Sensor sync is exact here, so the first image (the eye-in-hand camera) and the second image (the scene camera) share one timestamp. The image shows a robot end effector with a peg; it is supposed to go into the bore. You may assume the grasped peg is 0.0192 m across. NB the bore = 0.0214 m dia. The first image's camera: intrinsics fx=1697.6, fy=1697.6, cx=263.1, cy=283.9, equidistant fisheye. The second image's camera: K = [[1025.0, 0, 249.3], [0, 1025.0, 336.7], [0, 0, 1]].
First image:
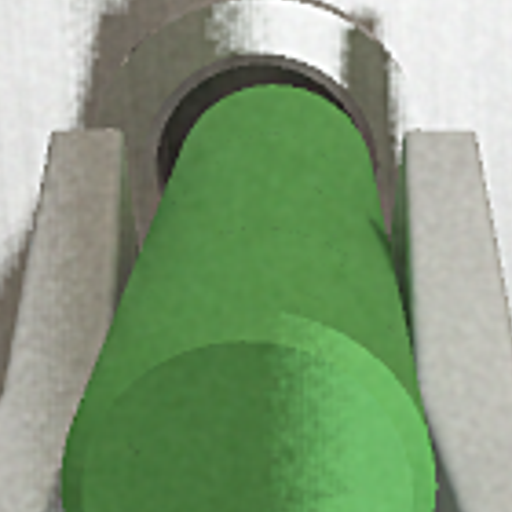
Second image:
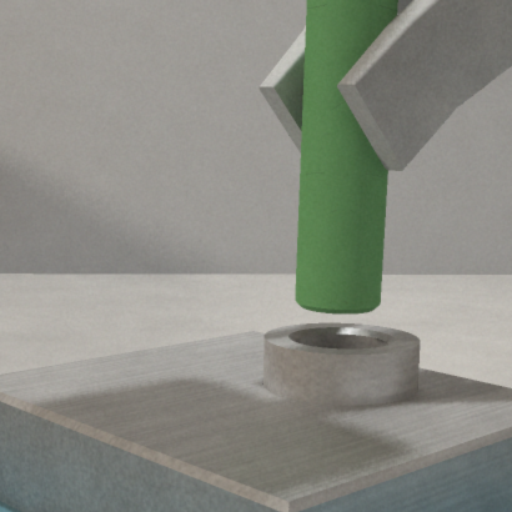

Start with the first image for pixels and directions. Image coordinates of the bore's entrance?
(259, 170)
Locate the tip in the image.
(274, 180)
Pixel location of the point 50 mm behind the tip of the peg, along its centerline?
(262, 319)
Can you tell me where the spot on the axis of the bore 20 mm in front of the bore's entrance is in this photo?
(259, 211)
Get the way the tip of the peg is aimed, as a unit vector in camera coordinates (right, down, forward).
[0.02, -0.25, 0.97]
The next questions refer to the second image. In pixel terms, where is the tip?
(337, 306)
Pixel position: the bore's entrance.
(341, 337)
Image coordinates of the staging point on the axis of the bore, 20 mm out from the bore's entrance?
(344, 249)
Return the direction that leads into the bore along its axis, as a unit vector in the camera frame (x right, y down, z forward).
[-0.01, 0.98, 0.20]
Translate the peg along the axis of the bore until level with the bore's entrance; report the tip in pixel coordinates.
(336, 336)
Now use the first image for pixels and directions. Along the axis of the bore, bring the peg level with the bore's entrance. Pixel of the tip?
(274, 167)
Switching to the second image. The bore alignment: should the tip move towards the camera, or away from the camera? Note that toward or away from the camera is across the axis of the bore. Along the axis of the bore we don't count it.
towards
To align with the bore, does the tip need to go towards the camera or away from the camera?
towards
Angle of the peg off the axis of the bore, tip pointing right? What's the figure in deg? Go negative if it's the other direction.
-1
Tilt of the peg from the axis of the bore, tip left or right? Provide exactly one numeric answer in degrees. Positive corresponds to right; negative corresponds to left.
-1
